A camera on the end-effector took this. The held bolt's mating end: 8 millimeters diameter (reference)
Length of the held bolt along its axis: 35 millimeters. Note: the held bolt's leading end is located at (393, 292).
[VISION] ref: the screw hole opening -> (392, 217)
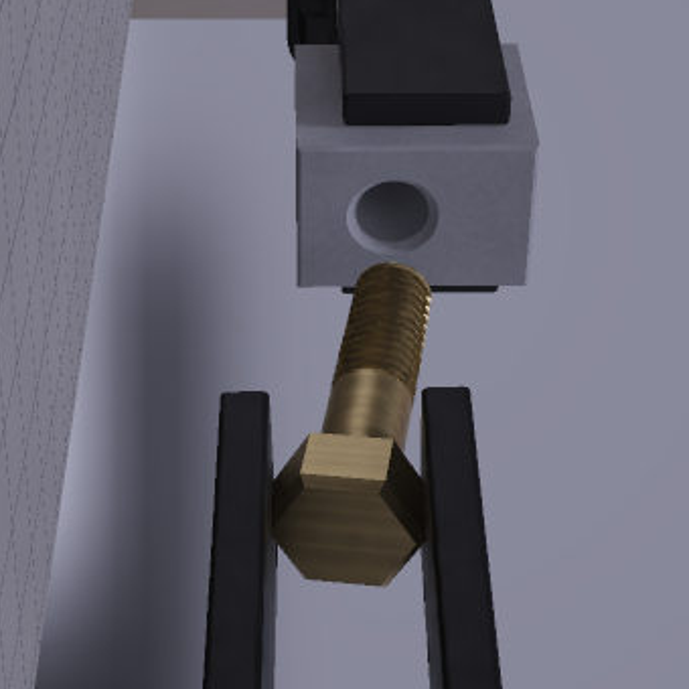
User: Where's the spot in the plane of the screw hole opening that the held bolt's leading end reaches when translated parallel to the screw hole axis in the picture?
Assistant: (380, 146)
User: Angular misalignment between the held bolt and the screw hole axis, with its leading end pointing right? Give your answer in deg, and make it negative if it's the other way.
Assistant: 10
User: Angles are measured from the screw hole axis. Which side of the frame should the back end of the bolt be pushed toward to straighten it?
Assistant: Right
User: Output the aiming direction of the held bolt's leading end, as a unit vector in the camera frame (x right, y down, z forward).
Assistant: [0.15, -0.56, 0.81]
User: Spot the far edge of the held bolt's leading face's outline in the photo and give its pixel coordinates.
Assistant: (396, 322)
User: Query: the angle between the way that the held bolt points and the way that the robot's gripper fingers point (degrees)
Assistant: 9 degrees
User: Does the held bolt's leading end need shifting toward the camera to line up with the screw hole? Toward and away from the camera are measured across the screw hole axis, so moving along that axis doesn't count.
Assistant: No
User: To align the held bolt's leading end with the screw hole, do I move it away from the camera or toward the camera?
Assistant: Away
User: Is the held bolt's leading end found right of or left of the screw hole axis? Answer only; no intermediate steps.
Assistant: Left
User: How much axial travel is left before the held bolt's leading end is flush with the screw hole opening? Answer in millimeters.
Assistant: 27.8 mm
